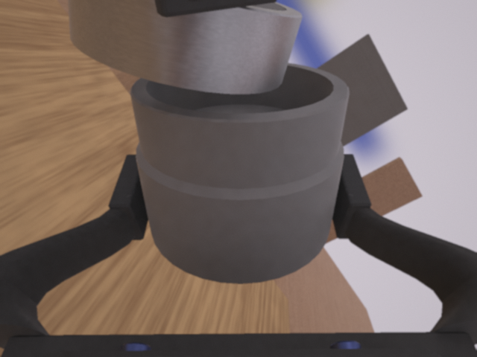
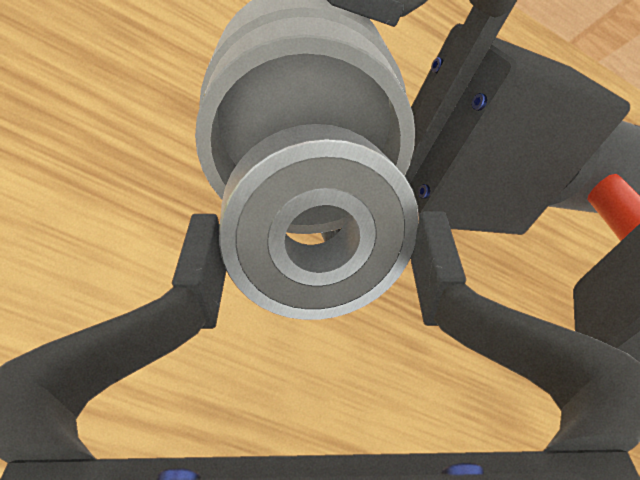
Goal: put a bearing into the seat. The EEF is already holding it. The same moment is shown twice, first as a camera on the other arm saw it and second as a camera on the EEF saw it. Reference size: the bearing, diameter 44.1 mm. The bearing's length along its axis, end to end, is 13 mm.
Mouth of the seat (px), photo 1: x=240, y=81
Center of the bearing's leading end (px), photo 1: x=185, y=53
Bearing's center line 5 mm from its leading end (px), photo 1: x=188, y=29
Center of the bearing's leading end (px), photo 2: x=313, y=214
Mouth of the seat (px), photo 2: x=307, y=151
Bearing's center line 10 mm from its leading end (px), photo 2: x=320, y=233
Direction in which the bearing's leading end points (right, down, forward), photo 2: [-0.18, -0.47, 0.87]
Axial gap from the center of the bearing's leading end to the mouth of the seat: 7.5 mm
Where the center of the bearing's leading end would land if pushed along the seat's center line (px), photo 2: x=312, y=197
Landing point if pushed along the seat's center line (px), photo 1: x=188, y=87
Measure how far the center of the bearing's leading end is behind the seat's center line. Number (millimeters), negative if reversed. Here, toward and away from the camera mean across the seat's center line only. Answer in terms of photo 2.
13.1
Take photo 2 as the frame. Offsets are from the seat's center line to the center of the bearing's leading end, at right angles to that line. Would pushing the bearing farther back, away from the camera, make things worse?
Yes
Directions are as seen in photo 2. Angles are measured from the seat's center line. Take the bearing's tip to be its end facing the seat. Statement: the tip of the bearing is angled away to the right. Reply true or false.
false
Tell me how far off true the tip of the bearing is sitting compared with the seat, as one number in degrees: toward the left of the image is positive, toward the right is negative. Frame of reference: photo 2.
7°
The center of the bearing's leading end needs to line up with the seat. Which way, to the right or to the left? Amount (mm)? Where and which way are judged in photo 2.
Left, 0.5 mm
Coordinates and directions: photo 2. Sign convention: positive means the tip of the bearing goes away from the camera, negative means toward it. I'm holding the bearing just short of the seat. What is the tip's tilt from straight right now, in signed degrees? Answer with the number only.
12
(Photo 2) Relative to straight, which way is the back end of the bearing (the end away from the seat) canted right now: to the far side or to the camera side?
Camera side
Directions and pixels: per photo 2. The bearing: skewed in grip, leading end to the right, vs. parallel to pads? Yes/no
No
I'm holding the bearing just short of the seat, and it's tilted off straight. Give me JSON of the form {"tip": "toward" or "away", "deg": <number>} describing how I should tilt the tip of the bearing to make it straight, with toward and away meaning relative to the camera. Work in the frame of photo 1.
{"tip": "toward", "deg": 3}
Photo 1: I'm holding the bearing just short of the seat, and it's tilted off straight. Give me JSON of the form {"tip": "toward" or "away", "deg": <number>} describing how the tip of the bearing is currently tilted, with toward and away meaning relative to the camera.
{"tip": "away", "deg": 3}
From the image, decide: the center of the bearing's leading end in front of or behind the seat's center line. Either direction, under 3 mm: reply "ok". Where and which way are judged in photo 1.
In front
